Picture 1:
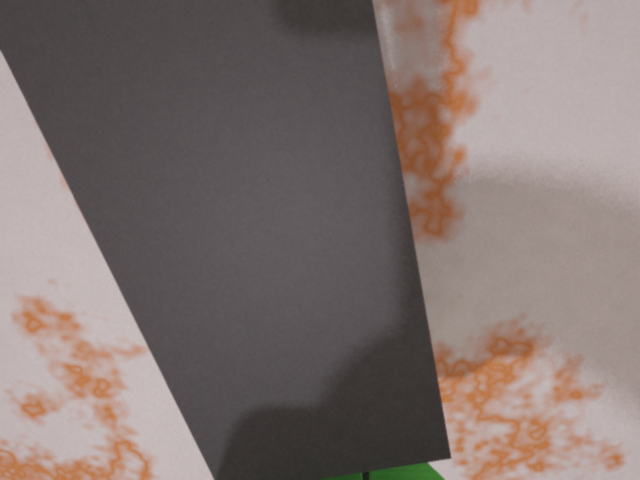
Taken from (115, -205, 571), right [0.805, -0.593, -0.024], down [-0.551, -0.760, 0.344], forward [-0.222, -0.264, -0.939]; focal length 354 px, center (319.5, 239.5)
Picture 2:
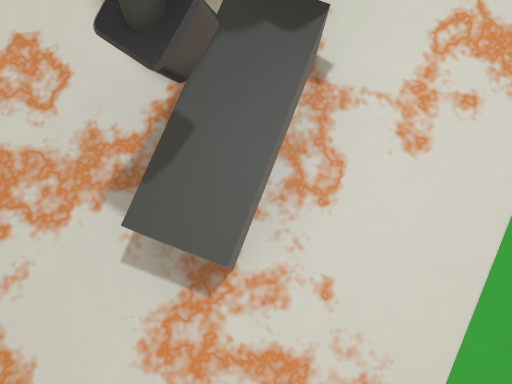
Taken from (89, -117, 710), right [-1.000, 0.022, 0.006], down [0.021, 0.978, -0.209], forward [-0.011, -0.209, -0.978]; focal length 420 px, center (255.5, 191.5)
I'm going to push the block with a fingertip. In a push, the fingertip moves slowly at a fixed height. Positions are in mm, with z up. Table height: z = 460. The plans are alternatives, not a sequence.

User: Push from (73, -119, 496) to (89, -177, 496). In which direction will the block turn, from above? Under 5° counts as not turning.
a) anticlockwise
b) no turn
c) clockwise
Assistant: c

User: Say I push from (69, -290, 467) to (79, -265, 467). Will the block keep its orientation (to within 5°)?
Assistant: Yes
